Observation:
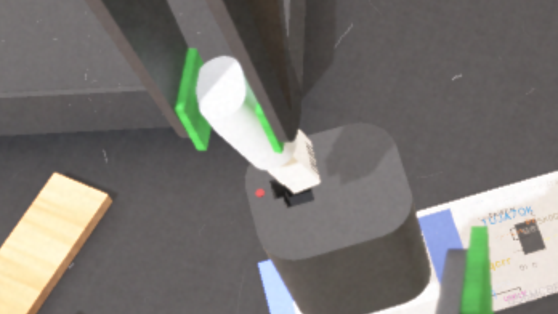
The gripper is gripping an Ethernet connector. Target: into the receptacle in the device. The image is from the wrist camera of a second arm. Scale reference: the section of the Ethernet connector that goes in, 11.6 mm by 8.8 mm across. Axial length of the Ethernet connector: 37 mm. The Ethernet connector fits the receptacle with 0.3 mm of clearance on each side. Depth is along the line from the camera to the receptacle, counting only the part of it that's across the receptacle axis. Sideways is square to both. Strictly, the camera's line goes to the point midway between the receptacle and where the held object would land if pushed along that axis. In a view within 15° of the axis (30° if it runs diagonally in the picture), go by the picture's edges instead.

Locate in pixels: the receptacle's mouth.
(294, 183)
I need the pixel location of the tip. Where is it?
(303, 167)
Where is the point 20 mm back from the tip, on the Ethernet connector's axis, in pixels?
(261, 127)
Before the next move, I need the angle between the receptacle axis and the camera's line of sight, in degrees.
32.7
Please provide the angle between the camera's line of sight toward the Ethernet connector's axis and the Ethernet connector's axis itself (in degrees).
37.7
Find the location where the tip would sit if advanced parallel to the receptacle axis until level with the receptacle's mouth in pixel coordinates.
(315, 196)
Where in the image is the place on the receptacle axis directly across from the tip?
(281, 154)
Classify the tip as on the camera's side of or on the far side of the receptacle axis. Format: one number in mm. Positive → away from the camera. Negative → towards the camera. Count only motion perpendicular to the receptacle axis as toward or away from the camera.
-5.4
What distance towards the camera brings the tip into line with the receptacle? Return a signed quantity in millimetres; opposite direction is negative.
-5.4
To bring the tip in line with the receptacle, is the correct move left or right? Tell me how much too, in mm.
3.4 mm left
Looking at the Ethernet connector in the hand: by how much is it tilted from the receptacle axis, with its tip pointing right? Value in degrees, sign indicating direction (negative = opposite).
+14.0
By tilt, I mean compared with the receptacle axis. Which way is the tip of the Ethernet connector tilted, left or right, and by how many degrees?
Right, 14.0 degrees
